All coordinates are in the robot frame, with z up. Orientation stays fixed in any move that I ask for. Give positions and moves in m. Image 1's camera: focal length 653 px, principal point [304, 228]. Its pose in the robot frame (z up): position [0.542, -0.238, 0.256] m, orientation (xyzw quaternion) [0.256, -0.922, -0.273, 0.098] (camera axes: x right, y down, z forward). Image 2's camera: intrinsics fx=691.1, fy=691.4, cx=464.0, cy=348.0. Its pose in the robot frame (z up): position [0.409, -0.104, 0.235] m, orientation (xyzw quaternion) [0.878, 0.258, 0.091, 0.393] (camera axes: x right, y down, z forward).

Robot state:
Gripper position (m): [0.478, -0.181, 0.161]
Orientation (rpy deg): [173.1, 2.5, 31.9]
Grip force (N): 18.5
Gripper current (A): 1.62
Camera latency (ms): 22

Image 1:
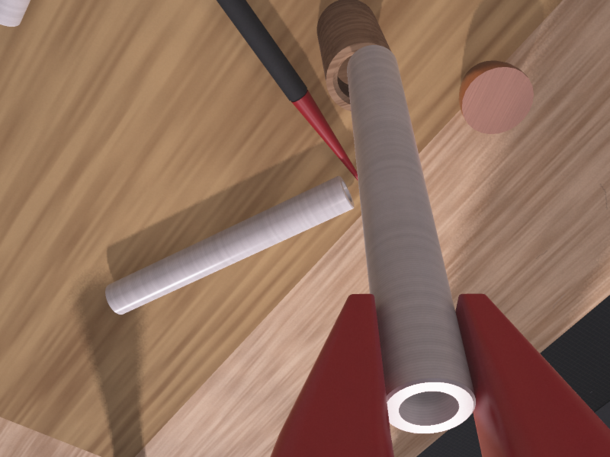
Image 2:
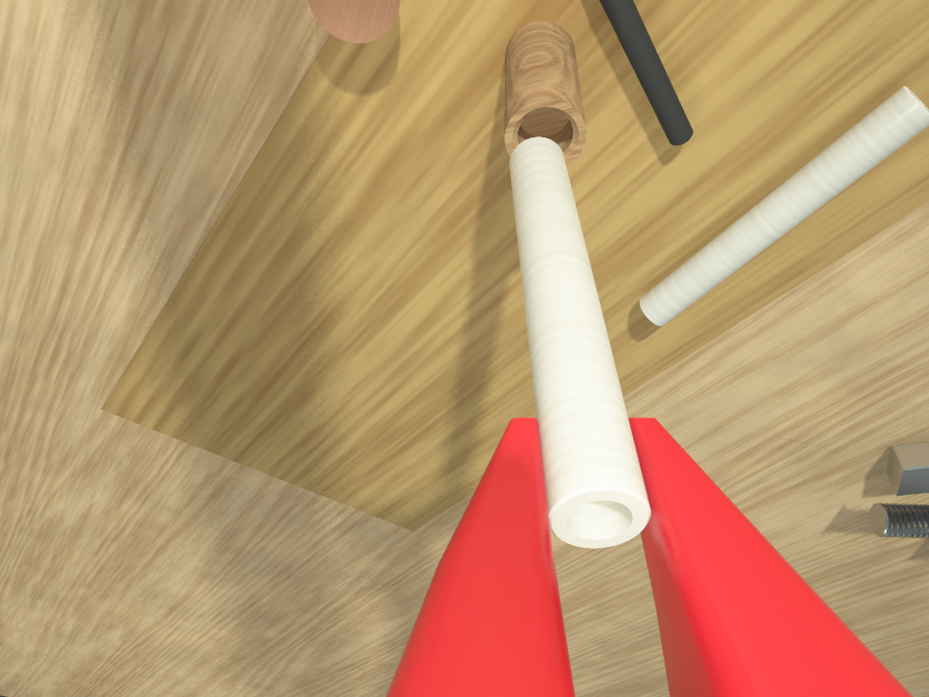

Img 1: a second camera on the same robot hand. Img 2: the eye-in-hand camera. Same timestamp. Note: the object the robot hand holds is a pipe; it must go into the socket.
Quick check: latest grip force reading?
18.5 N
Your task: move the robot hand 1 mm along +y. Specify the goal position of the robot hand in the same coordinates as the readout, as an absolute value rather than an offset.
[0.478, -0.180, 0.161]
